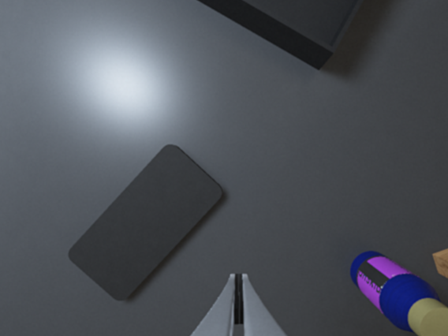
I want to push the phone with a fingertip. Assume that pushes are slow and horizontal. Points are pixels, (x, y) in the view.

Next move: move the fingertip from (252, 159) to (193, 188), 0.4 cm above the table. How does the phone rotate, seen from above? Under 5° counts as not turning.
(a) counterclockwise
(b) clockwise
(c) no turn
c
